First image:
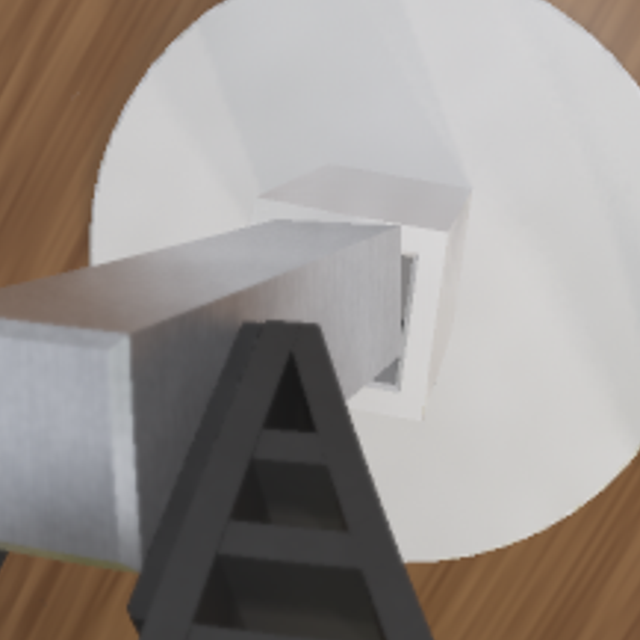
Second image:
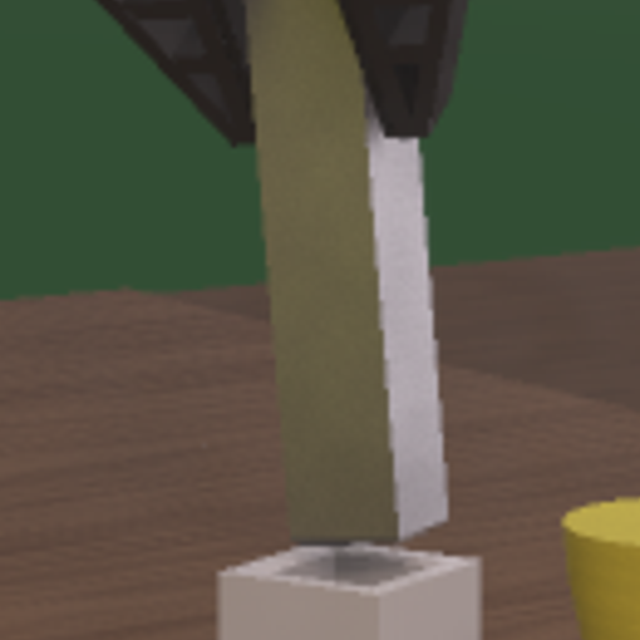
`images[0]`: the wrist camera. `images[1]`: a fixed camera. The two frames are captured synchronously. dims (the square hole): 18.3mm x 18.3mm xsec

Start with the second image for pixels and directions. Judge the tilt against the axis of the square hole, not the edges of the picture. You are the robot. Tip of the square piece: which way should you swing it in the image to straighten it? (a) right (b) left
b

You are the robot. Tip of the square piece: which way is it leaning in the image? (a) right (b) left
a

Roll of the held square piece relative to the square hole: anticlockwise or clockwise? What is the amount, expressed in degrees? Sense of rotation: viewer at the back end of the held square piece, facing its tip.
anticlockwise, 9 deg

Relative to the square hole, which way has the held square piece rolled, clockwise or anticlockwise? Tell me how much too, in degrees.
anticlockwise, 9 deg

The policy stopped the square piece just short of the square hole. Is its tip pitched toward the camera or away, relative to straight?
Its tip is pitched toward the camera.

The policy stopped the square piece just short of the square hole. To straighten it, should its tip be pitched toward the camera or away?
Its tip should be pitched away from the camera.

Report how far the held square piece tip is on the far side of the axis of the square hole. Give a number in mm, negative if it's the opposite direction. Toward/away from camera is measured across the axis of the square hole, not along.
3

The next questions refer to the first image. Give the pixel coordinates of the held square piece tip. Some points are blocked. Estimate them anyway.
(340, 285)

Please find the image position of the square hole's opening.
(337, 311)

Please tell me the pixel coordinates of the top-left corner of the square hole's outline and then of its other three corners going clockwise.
(281, 233), (412, 257), (395, 386), (264, 361)

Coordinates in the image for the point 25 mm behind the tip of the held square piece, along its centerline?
(283, 314)

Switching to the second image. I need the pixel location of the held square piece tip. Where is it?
(370, 537)

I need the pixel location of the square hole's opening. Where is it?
(351, 566)

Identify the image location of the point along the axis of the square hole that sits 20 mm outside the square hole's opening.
(351, 430)

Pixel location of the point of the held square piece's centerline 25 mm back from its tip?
(356, 366)

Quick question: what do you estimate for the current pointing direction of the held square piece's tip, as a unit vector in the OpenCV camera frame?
[0.06, 0.99, 0.14]

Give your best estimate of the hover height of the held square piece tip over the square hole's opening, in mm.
4 mm

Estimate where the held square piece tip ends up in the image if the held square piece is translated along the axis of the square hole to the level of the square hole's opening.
(370, 561)

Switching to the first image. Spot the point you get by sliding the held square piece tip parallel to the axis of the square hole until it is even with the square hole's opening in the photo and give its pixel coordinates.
(344, 281)
